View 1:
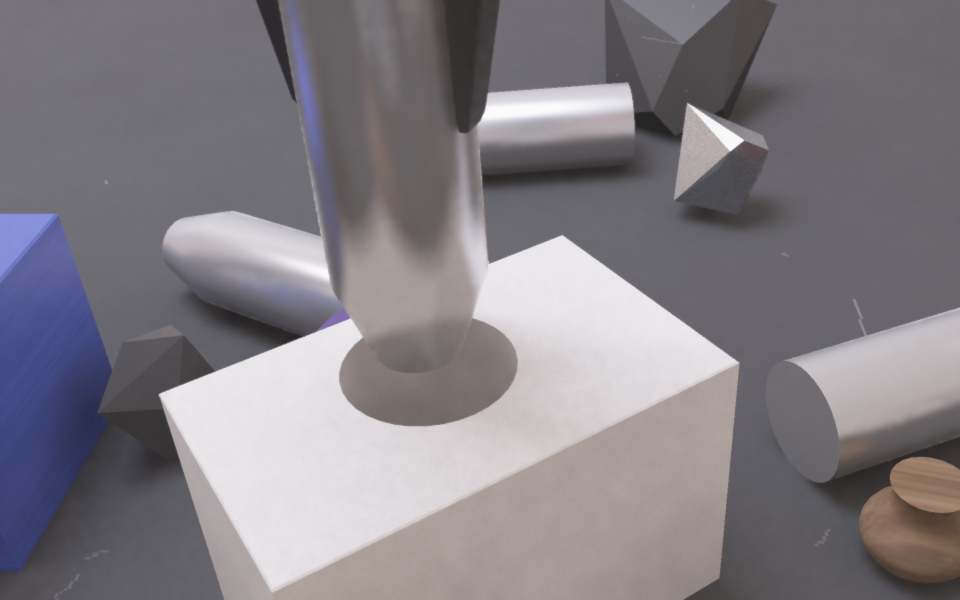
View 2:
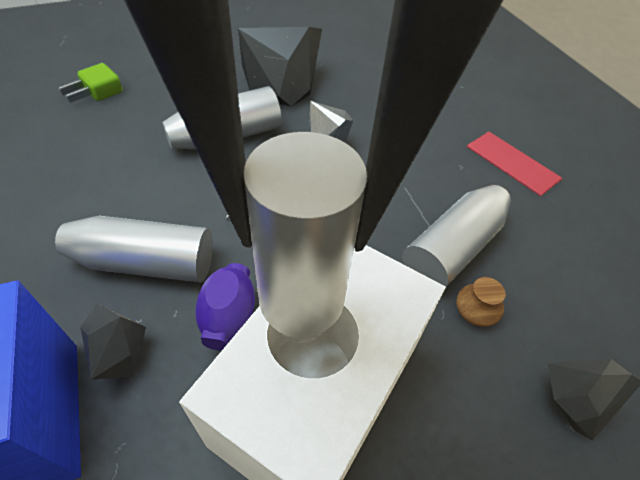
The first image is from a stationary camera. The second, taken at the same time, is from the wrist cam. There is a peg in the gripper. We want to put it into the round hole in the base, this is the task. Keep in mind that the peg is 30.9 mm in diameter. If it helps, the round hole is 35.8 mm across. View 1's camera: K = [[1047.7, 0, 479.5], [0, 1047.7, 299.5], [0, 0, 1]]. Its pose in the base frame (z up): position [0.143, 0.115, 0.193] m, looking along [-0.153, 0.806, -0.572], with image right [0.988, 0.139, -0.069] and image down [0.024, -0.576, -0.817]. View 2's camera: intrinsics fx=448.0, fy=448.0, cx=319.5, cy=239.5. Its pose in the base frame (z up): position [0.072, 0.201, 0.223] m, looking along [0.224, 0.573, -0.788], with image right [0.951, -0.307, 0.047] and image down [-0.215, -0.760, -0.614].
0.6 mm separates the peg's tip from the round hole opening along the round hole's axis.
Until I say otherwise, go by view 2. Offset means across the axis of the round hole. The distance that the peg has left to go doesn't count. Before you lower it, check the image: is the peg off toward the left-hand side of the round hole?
Yes
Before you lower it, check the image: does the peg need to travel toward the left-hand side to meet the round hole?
No
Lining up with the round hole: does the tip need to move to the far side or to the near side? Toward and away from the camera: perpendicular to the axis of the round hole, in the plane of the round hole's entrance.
near side
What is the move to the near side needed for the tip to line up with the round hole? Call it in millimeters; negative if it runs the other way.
+5
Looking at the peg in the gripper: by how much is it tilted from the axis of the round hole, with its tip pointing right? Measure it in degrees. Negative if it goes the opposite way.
0
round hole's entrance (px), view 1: (428, 366)
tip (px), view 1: (418, 344)
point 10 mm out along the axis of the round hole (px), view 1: (423, 326)
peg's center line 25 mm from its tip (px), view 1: (405, 240)
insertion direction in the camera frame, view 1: [0.07, 0.82, 0.57]
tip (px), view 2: (301, 321)
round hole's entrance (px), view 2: (313, 333)
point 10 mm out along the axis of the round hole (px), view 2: (314, 321)
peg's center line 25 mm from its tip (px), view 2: (302, 287)
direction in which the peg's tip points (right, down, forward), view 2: [-0.05, 0.61, 0.79]
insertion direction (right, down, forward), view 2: [-0.05, 0.61, 0.79]
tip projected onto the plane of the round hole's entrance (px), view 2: (301, 322)
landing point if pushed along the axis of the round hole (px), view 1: (419, 346)
